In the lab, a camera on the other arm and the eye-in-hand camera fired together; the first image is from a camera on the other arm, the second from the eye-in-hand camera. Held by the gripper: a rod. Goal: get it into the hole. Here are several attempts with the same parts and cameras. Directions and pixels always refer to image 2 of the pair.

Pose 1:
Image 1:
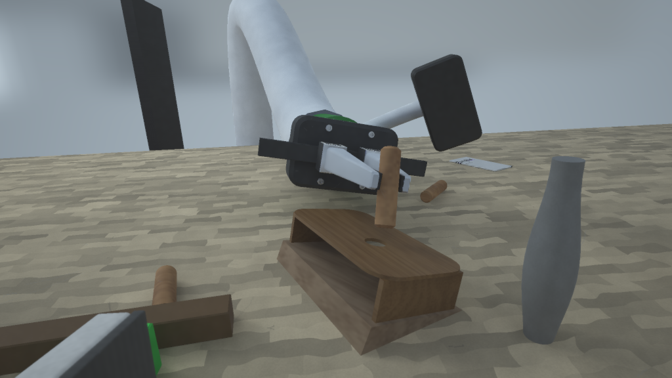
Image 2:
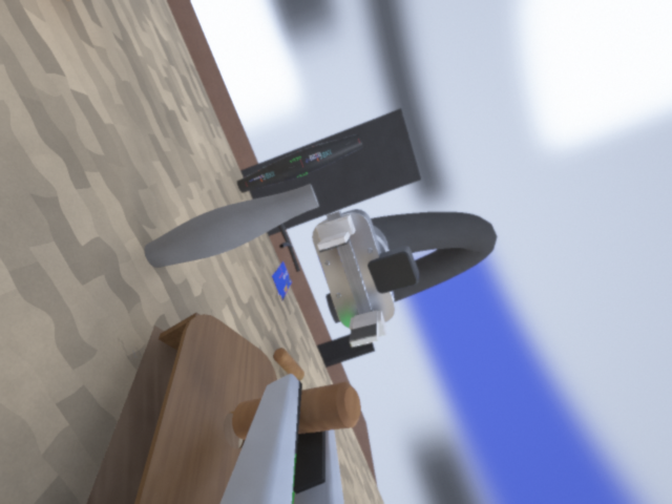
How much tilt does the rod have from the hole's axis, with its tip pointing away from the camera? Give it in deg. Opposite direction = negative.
13
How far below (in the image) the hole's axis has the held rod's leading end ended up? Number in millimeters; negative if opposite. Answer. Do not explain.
-1.8
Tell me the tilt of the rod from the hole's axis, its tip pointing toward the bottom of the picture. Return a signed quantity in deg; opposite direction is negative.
-11
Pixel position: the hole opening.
[235, 429]
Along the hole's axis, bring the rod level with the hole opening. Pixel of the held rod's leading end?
[225, 428]
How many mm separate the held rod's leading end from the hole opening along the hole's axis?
7.5 mm

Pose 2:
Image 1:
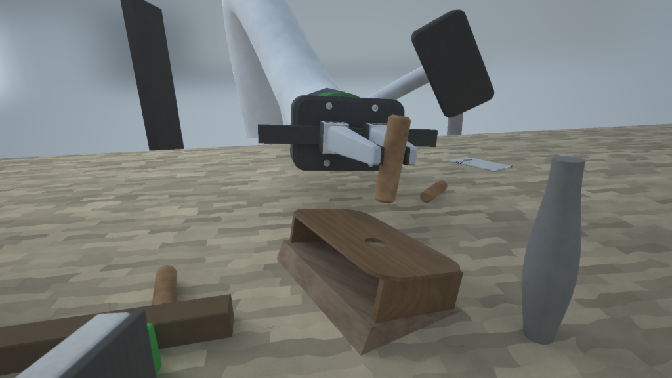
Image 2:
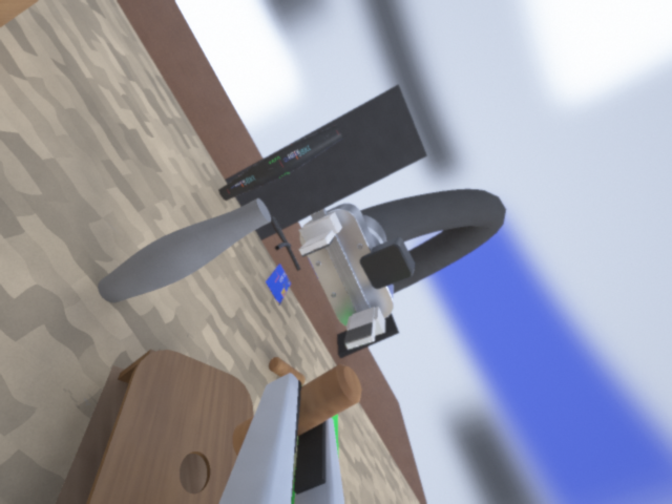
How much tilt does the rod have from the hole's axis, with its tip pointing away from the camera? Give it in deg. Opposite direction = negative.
0
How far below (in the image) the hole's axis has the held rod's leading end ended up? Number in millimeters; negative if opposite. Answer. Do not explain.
-0.2
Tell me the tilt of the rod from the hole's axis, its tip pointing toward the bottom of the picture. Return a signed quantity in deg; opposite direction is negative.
0
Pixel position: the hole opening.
[195, 471]
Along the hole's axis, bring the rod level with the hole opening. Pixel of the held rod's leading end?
[195, 471]
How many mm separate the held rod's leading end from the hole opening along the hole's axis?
22.7 mm

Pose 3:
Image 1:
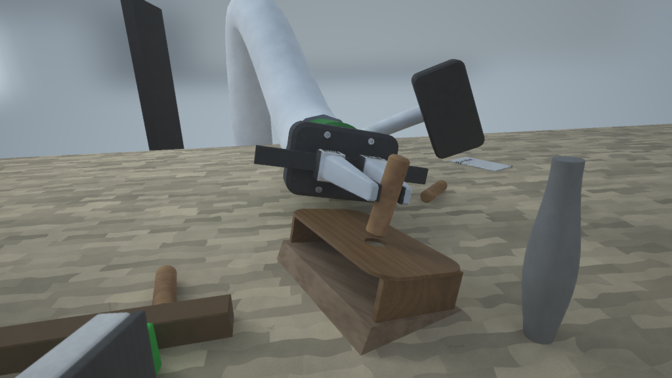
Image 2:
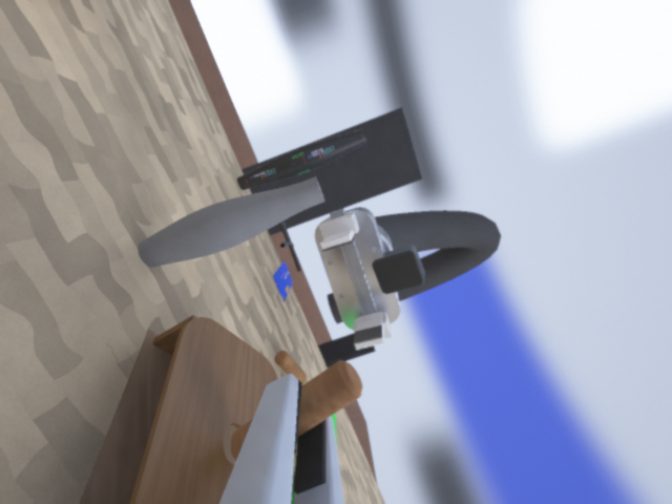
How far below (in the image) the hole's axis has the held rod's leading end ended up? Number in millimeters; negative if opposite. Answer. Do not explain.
2.2
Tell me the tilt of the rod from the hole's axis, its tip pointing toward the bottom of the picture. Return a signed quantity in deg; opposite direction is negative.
7
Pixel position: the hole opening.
[236, 443]
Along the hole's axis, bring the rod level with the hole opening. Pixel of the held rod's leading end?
[232, 453]
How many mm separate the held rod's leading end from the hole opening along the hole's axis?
3.2 mm
